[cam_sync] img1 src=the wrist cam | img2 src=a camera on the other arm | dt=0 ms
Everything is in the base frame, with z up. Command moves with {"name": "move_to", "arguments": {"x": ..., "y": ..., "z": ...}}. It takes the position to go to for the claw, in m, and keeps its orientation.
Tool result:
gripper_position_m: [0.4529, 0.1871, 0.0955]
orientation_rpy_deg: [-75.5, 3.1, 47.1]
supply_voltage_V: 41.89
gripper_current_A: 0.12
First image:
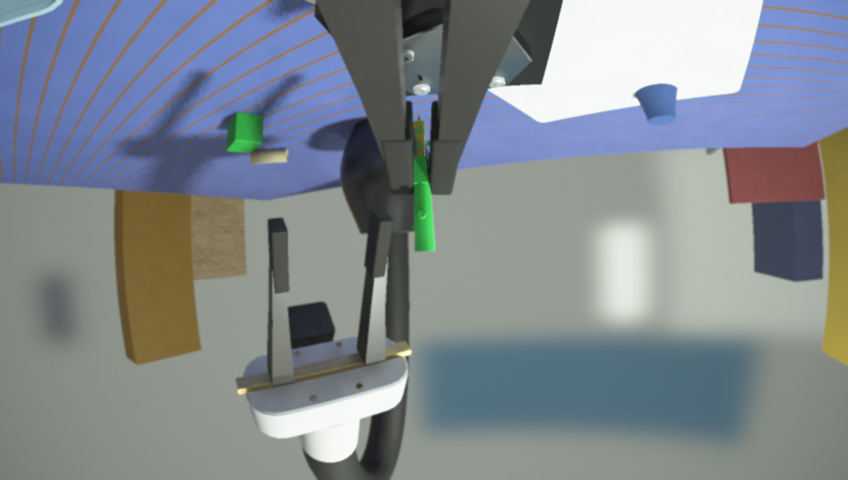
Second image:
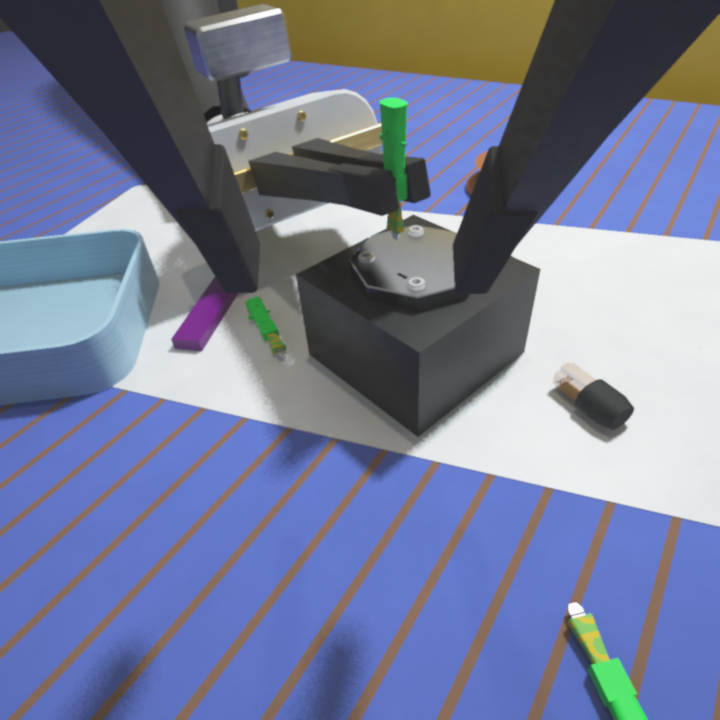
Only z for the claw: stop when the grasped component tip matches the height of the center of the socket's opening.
{"name": "move_to", "arguments": {"x": 0.4529, "y": 0.1871, "z": 0.0795}}
